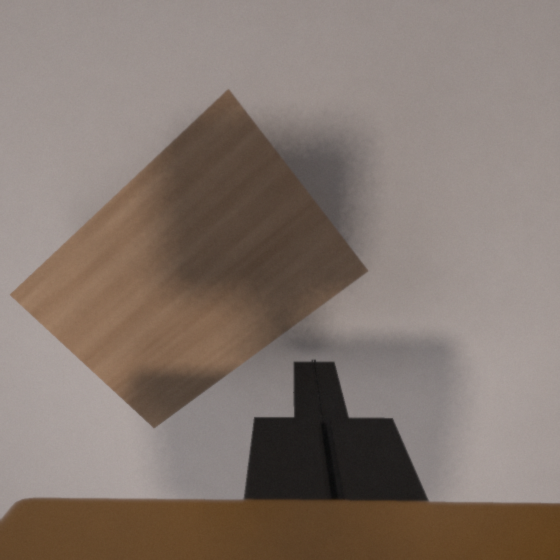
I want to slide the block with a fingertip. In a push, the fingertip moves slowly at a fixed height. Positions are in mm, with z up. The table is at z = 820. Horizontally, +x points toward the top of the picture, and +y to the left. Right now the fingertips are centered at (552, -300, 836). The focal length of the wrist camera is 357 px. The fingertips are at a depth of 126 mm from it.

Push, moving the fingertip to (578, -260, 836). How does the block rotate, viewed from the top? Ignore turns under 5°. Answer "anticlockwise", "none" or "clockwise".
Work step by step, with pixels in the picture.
The push goes from (313, 374) to (193, 304).
In the picture, it goes mostly left.
The center of mass is at (202, 264).
The push's line passes below the center of mass.
Pushing left, below the center of mass, turns it clockwise.
Answer: clockwise

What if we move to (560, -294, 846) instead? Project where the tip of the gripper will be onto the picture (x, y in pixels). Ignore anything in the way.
(297, 371)
